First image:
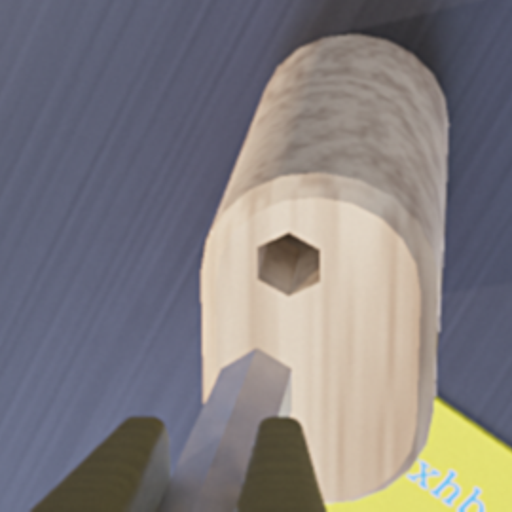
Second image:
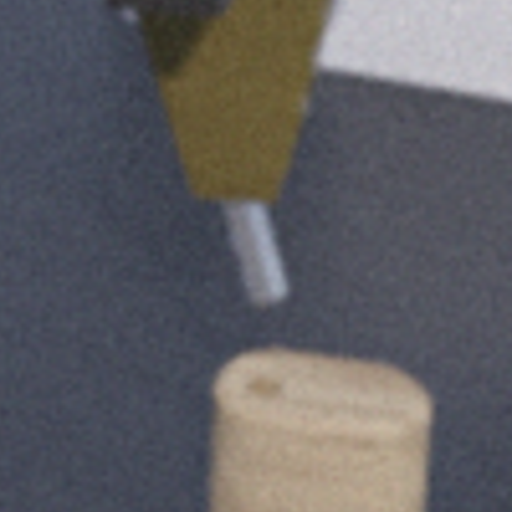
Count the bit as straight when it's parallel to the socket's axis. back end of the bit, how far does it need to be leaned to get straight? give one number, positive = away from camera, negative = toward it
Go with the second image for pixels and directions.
-5.1°
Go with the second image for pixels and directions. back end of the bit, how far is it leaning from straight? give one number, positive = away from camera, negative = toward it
+5.1°
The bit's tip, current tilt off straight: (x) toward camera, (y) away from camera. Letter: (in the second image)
x
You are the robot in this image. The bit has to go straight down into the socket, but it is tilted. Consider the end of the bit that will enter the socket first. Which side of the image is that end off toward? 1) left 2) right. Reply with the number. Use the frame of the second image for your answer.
2
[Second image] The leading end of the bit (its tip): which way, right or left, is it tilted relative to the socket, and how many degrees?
Right, 17.5°
